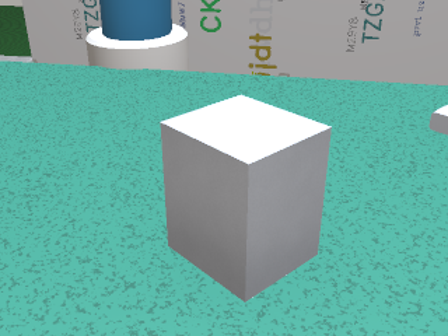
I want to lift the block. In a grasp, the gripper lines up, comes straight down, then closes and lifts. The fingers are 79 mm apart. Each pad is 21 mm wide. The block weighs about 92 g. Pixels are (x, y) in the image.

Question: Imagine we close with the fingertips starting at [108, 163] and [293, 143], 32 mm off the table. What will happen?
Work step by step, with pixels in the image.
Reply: Way in: clear.
The fingers overlap it by 23 mm from their tips.
They meet a corner or a slope.
That's too steep for friction to hold.
Answer: It slips out as the fingers close.
